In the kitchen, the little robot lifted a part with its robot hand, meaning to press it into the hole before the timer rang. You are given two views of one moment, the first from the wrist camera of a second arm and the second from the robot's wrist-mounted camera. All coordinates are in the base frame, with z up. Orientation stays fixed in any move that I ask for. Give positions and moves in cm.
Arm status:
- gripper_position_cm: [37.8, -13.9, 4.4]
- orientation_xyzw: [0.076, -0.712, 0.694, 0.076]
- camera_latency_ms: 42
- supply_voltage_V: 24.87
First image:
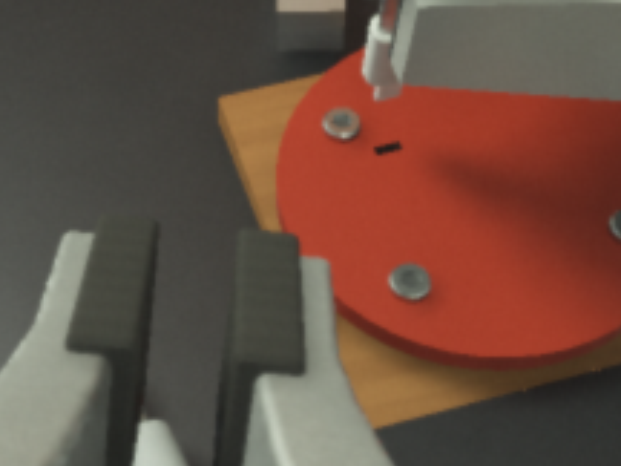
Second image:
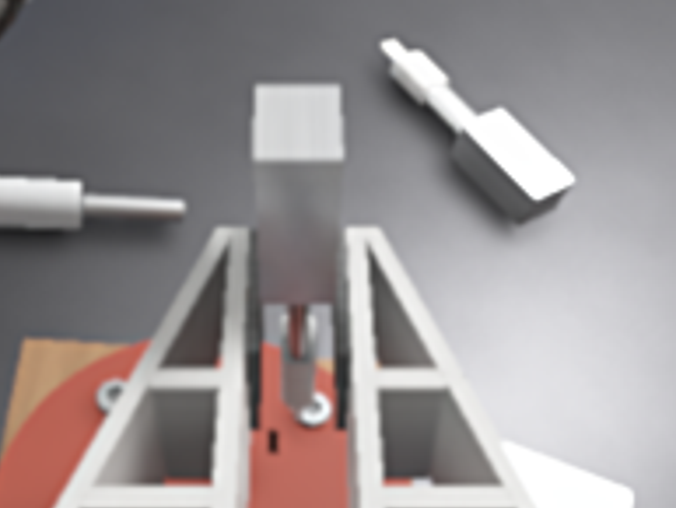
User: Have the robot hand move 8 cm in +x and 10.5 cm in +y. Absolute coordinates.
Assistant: [45.8, -3.4, 4.4]
